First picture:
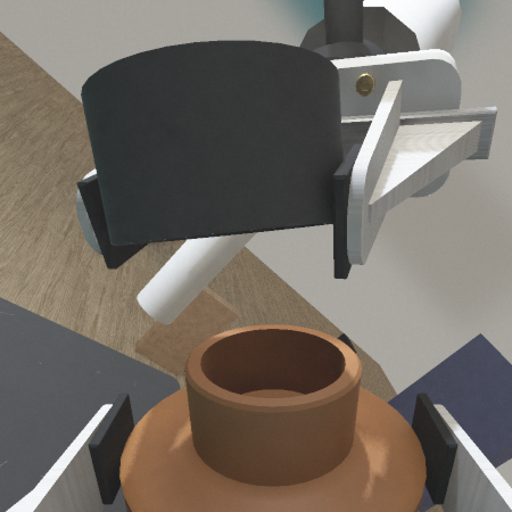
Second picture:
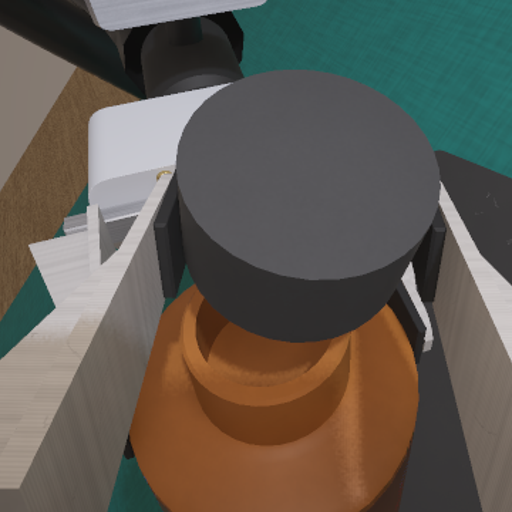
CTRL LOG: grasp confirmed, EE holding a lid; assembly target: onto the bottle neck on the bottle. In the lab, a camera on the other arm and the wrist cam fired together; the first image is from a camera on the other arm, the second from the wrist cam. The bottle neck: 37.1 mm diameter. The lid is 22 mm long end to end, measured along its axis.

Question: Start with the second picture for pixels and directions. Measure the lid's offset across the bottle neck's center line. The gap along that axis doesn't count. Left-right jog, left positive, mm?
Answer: 7.8 mm
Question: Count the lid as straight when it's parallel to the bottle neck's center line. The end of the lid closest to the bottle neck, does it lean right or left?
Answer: It leans left.
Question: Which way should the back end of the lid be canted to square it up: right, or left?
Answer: It should be canted left.
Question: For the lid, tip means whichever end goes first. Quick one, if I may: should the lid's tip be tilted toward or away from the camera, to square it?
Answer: Toward
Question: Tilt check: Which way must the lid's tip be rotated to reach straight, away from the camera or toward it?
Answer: The tip must be rotated 11.1° toward the camera.
